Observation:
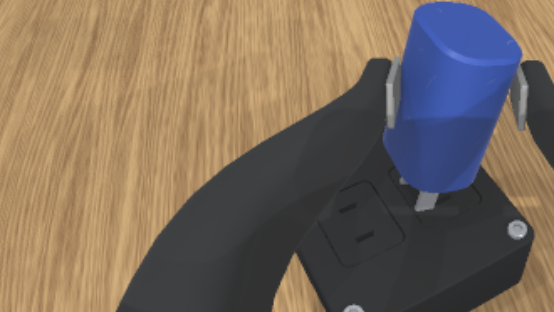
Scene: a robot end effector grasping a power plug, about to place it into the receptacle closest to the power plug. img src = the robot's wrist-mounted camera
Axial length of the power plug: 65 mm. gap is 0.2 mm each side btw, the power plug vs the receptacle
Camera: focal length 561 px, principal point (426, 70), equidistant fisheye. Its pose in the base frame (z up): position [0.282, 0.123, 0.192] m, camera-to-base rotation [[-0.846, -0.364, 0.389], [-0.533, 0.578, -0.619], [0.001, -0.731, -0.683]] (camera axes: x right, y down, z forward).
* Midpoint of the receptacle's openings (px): (434, 185)
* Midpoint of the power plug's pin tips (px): (416, 195)
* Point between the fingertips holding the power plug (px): (455, 77)
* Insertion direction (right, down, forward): [0.00, 0.73, 0.68]
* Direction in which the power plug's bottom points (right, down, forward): [-0.23, 0.82, 0.53]
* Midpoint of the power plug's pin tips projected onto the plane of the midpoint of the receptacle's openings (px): (416, 197)
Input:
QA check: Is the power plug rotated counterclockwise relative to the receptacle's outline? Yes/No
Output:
No
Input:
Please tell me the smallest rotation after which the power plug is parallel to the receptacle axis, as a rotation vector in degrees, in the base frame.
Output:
[-16, 6, 0]
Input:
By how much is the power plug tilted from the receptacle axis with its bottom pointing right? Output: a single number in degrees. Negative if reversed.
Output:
-13
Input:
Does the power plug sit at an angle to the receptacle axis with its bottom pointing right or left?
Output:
Left
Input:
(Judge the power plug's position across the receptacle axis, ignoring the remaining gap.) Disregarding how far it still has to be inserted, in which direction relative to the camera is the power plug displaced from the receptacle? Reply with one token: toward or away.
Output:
toward
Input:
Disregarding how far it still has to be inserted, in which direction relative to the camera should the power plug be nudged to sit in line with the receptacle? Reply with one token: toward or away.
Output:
away
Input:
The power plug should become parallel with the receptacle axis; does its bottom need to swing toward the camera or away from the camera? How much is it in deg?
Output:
10 deg away
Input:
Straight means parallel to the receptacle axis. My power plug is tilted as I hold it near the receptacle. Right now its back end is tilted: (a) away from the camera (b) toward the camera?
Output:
a
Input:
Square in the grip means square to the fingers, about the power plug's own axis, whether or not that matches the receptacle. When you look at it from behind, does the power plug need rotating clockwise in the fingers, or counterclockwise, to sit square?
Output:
clockwise
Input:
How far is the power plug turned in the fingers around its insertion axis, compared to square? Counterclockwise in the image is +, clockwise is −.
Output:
28°
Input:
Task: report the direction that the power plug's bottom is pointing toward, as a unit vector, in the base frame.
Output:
[0.10, 0.27, -0.96]
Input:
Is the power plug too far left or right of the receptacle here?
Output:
left
